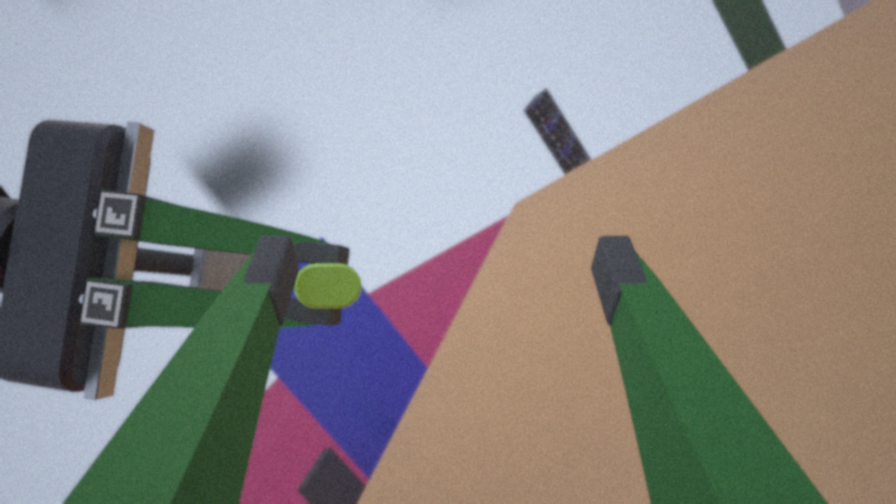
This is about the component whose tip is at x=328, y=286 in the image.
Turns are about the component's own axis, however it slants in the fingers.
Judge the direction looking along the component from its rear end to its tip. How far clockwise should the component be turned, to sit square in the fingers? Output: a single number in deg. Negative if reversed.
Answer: -7
